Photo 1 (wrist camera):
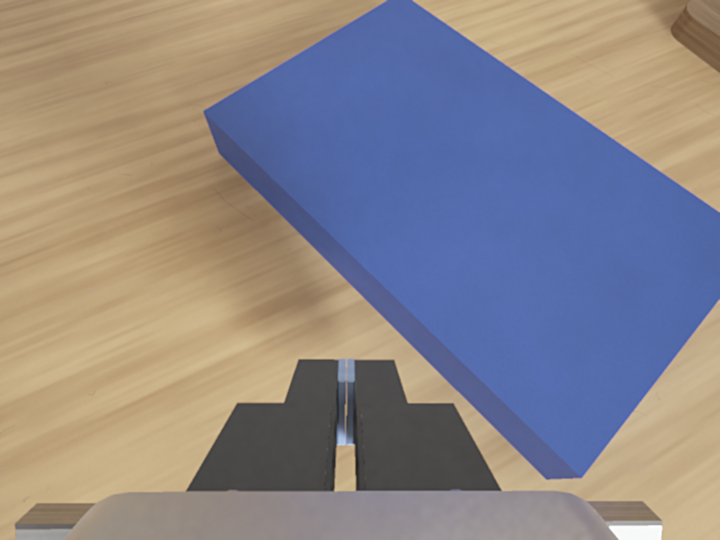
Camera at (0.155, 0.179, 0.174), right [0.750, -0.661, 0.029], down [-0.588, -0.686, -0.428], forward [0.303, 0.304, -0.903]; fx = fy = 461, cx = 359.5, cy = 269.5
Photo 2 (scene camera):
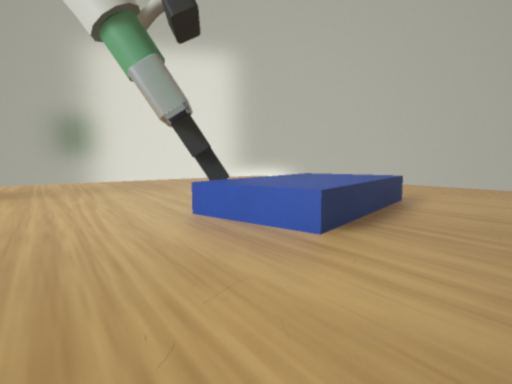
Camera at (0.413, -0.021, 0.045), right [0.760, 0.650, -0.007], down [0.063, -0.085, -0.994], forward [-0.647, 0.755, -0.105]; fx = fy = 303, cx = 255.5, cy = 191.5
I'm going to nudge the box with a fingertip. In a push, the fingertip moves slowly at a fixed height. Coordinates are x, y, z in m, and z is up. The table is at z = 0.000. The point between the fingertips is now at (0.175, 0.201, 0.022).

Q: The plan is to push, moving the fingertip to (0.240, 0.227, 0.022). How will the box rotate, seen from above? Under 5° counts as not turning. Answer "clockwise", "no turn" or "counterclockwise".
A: no turn

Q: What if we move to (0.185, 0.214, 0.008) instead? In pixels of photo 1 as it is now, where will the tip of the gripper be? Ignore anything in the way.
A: (344, 348)

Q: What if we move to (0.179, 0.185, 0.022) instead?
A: (388, 416)
